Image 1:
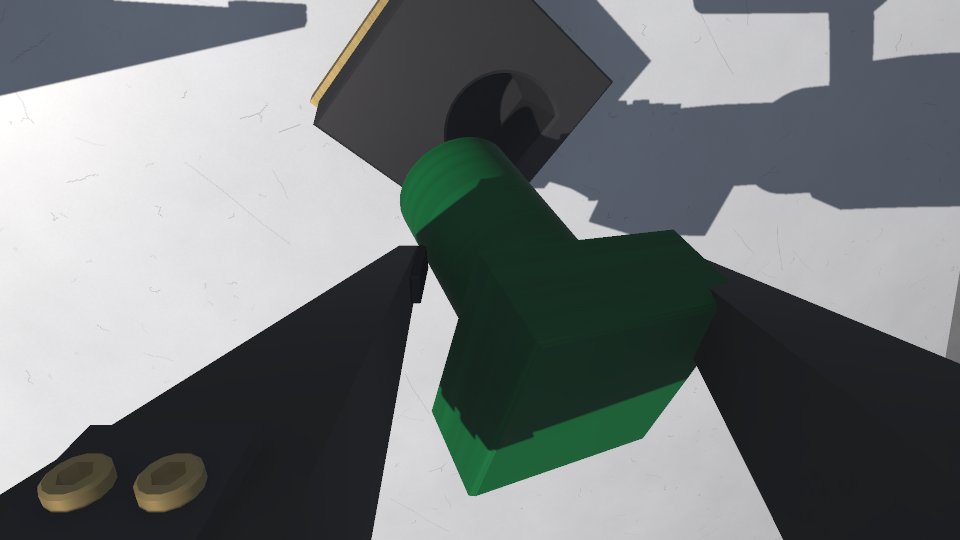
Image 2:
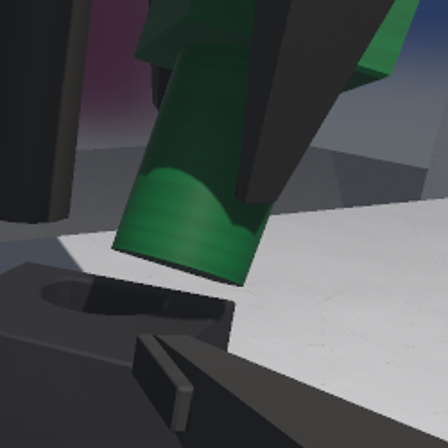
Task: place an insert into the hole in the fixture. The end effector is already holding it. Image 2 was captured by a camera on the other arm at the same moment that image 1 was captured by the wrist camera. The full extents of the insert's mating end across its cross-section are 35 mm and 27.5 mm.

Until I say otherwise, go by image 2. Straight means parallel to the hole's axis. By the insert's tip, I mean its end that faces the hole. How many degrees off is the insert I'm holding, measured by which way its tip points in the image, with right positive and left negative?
-12°
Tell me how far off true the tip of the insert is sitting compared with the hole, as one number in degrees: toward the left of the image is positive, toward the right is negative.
12°
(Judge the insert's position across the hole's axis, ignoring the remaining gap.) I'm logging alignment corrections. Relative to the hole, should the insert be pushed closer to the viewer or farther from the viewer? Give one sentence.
It should be pushed farther from the viewer.
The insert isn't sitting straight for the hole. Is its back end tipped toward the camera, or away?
Away
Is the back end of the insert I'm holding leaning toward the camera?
No.
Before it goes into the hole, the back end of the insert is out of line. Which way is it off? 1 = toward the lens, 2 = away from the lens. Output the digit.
2
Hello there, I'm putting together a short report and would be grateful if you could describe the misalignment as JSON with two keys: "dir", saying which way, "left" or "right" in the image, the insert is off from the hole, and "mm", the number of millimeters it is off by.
{"dir": "right", "mm": 18}
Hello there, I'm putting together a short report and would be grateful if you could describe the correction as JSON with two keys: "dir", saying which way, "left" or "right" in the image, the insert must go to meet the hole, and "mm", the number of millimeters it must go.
{"dir": "left", "mm": 18}
